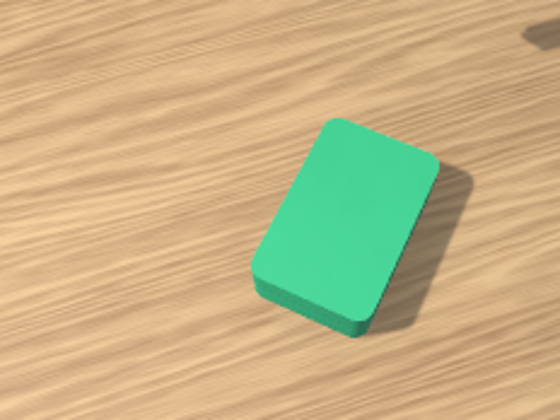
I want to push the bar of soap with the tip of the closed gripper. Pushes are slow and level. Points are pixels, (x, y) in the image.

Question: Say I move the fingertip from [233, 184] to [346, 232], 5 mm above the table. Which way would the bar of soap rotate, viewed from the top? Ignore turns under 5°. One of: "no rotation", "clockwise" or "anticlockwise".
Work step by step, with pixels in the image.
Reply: In the image, it goes mostly right.
The center of mass is at [345, 225]. Projected to the push's height, it's at [345, 232].
The push's line passes through the center of mass.
Pushing right, through the center of mass, slides it with almost no turn.
Answer: no rotation
